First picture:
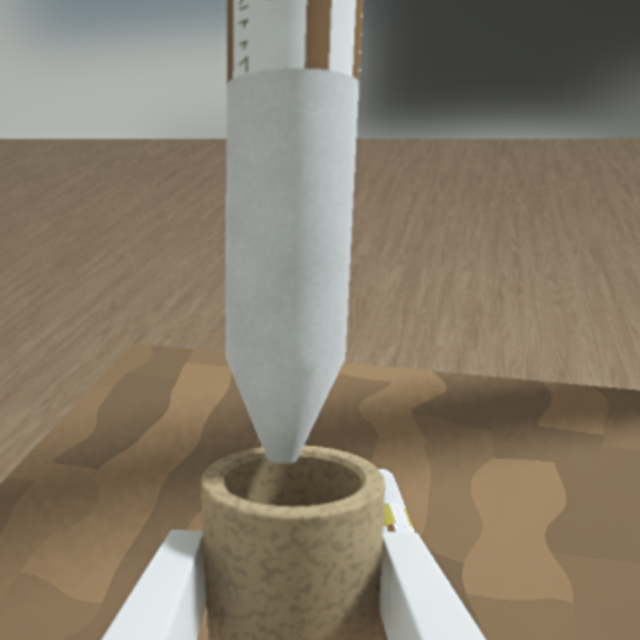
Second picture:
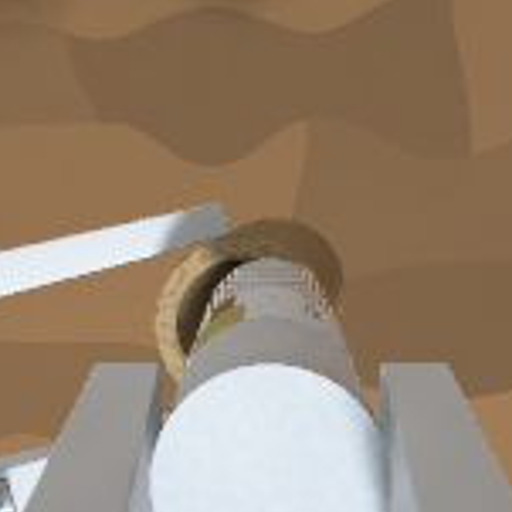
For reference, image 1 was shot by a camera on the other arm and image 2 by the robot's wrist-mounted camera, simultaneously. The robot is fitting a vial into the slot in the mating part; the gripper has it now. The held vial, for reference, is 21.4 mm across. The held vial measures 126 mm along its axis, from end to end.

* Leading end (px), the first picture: (282, 459)
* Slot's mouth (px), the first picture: (291, 475)
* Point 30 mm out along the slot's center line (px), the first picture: (292, 306)
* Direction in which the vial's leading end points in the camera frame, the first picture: [0.00, 0.97, 0.26]
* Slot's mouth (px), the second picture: (241, 325)
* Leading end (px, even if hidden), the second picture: (269, 308)
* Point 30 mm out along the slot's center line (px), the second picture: (219, 349)
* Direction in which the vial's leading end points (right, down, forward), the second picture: [0.09, -0.05, 0.99]
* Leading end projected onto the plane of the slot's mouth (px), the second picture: (269, 307)
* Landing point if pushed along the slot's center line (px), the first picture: (282, 463)

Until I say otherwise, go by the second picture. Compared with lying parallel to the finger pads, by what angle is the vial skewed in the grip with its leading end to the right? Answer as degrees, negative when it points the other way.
0

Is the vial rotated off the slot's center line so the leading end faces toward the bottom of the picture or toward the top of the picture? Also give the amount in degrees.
0°

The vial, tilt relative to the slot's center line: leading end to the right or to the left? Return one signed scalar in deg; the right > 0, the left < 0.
-6

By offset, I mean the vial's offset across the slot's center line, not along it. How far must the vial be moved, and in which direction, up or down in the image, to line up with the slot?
3.3 mm down

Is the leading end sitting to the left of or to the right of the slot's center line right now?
Right

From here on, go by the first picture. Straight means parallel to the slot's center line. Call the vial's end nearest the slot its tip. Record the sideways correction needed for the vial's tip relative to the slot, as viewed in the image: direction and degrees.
Right, 2°

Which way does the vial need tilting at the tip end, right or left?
Right
